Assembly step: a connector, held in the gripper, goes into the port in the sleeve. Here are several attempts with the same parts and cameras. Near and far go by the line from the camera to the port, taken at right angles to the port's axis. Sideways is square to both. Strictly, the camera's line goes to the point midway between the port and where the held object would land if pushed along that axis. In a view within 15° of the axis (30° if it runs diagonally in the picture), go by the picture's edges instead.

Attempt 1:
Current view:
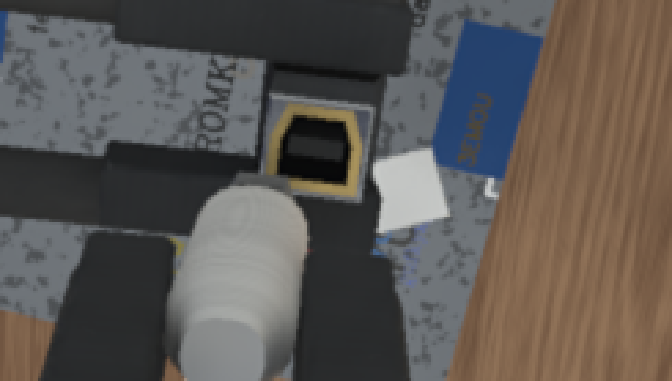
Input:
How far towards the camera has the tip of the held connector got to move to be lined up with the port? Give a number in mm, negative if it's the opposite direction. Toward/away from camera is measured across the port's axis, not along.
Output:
6.1
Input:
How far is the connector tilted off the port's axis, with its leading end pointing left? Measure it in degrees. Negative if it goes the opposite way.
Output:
0.0
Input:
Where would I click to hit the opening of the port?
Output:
(315, 149)
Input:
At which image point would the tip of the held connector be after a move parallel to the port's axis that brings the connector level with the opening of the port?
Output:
(263, 191)

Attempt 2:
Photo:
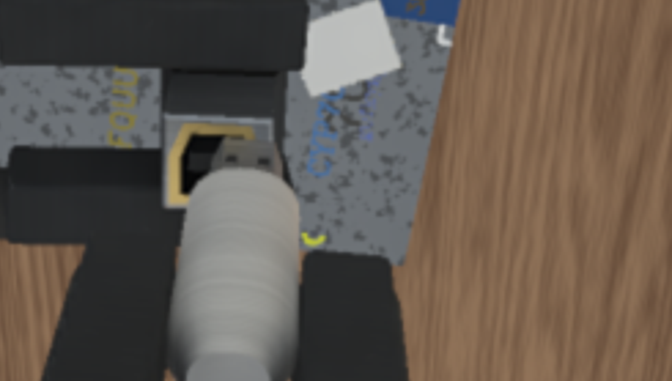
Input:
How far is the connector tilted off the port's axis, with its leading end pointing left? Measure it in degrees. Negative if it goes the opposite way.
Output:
0.0
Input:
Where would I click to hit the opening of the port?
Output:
(216, 165)
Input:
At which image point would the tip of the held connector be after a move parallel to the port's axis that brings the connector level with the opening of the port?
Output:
(247, 167)

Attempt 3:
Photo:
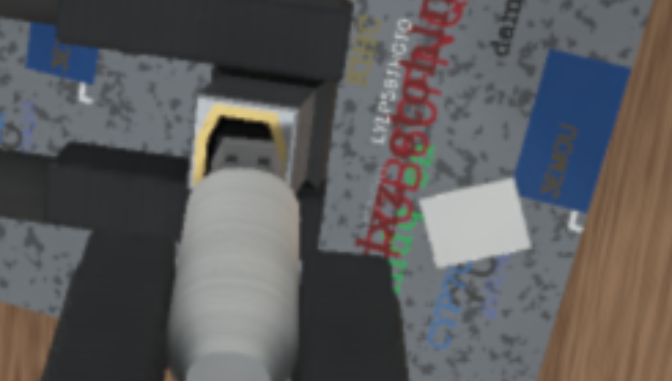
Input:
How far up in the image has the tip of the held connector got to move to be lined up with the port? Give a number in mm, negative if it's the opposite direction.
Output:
0.6
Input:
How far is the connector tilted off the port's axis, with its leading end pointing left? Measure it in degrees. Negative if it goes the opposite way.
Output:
9.6
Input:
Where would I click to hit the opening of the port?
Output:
(241, 150)
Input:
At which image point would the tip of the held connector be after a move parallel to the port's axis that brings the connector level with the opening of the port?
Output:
(257, 156)

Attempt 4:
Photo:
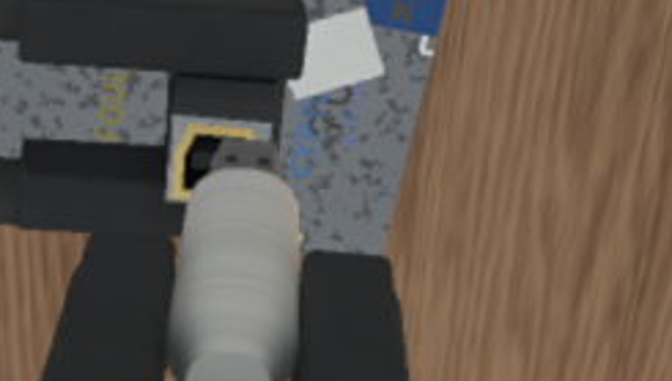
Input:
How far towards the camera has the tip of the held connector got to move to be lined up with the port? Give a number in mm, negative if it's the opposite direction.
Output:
-5.3
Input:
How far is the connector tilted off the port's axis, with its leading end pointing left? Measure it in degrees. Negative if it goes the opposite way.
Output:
0.0
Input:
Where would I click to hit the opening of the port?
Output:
(217, 164)
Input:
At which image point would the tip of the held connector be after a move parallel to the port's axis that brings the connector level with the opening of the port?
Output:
(250, 127)

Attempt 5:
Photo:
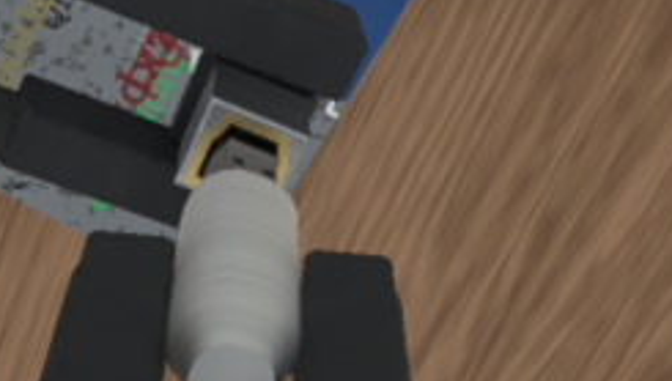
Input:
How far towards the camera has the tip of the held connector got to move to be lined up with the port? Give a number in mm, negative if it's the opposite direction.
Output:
-0.1
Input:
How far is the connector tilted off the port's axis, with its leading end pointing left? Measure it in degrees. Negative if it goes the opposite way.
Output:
0.4
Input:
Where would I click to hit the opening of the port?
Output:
(241, 161)
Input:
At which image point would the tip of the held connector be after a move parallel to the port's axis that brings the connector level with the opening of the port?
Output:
(242, 160)

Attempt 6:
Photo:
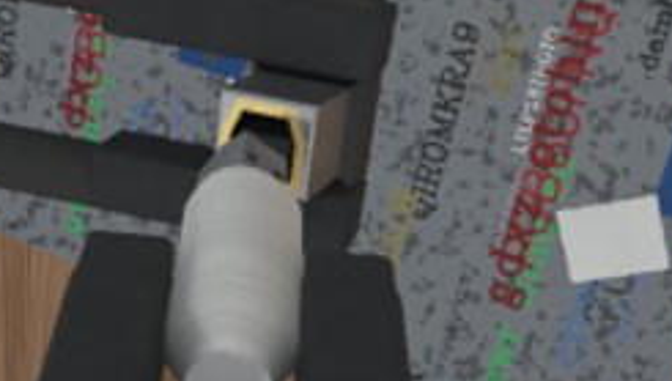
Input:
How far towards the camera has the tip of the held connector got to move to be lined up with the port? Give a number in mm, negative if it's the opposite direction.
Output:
-1.1
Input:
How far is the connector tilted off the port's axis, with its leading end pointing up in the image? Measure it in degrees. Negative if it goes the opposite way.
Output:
19.8
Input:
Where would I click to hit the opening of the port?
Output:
(261, 145)
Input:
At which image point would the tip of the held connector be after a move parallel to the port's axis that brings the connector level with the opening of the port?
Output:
(275, 151)

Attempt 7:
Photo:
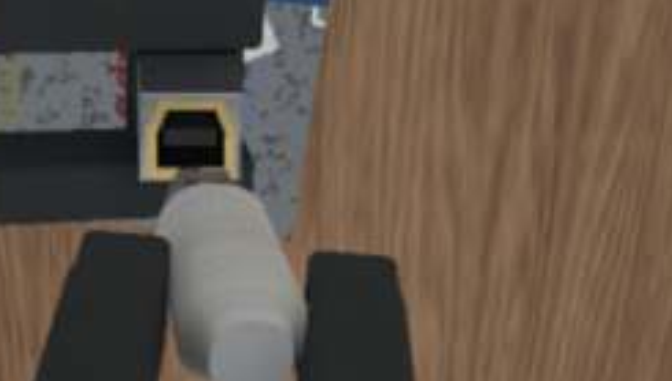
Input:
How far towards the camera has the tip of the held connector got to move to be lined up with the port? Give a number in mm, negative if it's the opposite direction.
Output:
1.9
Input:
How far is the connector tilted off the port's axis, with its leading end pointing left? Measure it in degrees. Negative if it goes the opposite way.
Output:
3.1
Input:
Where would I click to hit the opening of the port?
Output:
(190, 139)
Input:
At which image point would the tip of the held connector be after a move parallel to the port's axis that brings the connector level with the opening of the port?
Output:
(194, 153)

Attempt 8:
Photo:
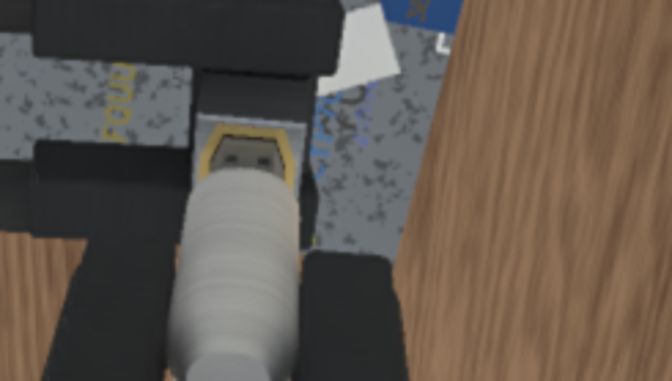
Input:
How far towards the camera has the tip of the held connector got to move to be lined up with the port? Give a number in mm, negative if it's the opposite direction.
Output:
0.0
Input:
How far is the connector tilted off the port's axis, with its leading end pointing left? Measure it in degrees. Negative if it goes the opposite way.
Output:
0.0
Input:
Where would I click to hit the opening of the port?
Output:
(247, 167)
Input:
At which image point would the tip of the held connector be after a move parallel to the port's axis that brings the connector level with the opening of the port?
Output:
(247, 167)
